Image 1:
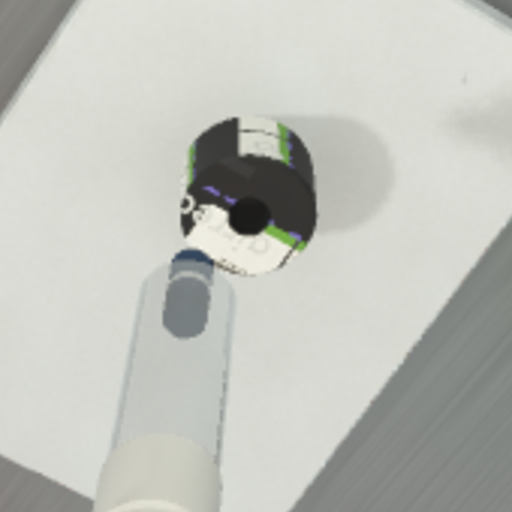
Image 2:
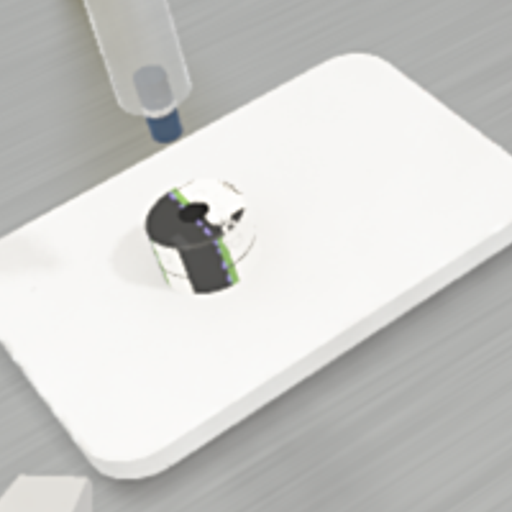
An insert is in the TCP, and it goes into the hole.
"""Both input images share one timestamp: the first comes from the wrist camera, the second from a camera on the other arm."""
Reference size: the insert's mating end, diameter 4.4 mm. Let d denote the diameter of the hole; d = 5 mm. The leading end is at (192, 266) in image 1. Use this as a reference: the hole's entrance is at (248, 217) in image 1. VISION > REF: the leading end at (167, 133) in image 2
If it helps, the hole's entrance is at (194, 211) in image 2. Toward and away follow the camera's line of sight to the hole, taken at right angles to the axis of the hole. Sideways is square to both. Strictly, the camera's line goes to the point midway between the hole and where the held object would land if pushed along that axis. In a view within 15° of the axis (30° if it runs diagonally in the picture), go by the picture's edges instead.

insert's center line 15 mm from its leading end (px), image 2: (141, 49)
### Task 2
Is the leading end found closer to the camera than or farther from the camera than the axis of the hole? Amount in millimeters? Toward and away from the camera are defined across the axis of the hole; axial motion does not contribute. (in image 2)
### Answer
8.6 mm closer
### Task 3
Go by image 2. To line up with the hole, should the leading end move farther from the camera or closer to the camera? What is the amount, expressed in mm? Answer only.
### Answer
8.6 mm farther
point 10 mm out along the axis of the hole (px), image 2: (176, 163)
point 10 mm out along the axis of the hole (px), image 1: (249, 260)
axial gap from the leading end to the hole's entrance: 22.4 mm
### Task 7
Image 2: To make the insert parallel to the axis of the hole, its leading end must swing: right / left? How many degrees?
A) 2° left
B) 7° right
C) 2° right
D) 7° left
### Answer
C
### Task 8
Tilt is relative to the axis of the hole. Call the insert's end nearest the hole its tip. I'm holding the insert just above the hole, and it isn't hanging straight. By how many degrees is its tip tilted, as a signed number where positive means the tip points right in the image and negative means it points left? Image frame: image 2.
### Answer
-2°
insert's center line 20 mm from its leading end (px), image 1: (177, 370)
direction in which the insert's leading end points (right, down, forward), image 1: [-0.04, -0.38, 0.92]
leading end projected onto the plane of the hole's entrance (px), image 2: (209, 246)
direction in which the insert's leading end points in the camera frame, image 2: [0.03, 0.74, 0.67]
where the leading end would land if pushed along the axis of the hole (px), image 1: (195, 167)
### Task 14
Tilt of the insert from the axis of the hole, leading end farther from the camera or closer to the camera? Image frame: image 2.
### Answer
farther
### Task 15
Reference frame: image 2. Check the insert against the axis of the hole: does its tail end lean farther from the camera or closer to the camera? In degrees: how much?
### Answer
3° closer
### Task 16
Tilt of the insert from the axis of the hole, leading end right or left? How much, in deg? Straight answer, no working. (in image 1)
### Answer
3° right
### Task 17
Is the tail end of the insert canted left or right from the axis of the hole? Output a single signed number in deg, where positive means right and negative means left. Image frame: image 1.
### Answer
-3
